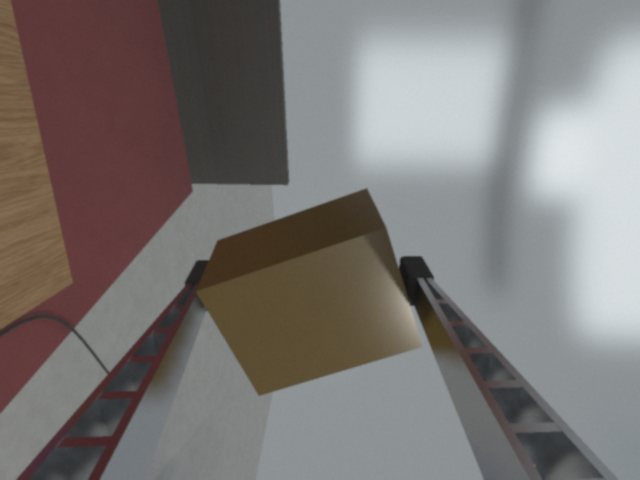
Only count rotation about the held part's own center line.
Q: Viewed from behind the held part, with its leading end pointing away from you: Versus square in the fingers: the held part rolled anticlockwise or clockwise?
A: Anticlockwise

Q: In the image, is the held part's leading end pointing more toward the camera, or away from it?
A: Away

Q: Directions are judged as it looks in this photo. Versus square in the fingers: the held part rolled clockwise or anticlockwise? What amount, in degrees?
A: 19° anticlockwise

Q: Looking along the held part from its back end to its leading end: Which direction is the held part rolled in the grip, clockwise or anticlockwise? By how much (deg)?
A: 19° anticlockwise
